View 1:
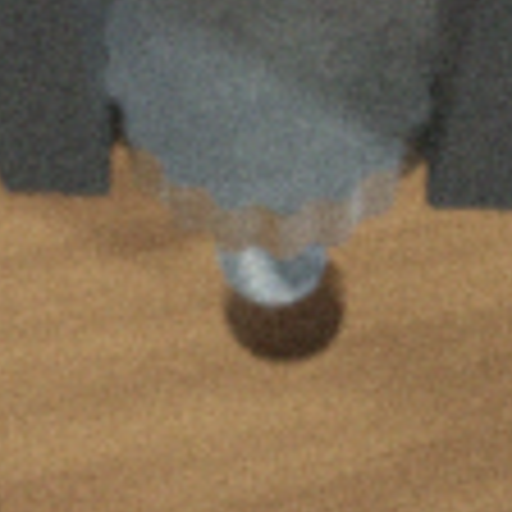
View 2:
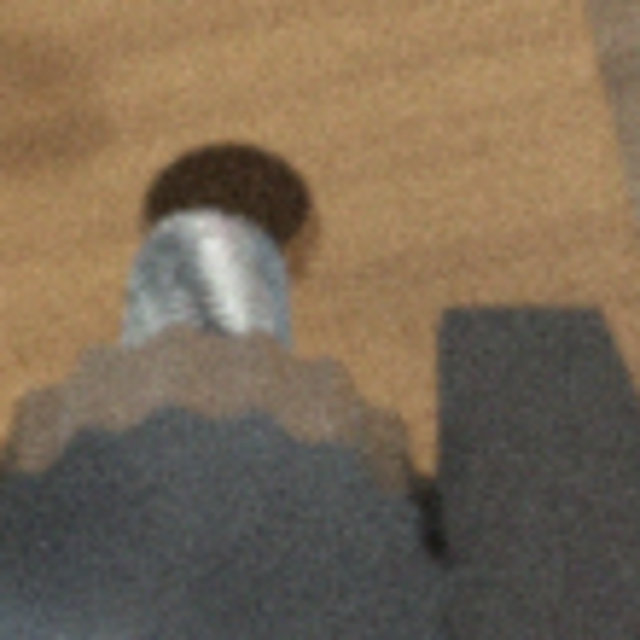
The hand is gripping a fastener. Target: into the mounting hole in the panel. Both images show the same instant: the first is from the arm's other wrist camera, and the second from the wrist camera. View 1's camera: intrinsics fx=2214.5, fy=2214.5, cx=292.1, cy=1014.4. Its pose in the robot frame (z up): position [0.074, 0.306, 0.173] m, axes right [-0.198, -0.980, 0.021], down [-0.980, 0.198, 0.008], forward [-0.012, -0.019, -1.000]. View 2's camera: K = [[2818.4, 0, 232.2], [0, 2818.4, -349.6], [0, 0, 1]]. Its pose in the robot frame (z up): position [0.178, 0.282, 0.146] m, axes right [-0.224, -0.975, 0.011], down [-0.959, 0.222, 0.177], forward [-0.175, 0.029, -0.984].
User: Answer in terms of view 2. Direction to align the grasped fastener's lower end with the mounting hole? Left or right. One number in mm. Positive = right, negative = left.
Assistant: 1.1
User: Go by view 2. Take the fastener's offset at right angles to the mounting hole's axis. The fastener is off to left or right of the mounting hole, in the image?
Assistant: Left
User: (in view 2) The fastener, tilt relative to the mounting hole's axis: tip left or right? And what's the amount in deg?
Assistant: 1° right
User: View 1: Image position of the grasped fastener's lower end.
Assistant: (271, 249)
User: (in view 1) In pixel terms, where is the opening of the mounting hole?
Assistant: (284, 300)
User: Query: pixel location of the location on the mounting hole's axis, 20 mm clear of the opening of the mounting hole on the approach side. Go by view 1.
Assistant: (289, 204)
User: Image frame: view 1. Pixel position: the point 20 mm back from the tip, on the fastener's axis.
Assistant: (272, 138)
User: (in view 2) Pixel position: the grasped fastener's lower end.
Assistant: (207, 285)
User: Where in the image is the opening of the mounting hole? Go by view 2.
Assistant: (228, 228)
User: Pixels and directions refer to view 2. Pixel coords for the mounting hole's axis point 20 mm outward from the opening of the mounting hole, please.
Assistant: (232, 398)
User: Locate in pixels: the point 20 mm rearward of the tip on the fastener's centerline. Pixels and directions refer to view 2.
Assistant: (203, 477)
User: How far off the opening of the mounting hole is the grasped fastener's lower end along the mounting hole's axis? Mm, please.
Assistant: 9.0 mm
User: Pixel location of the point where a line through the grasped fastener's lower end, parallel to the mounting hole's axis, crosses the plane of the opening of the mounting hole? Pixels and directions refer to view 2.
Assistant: (207, 215)
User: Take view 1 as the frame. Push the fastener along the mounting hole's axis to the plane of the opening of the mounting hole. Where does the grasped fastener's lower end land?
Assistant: (270, 291)
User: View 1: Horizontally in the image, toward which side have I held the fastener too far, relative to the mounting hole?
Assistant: The left.
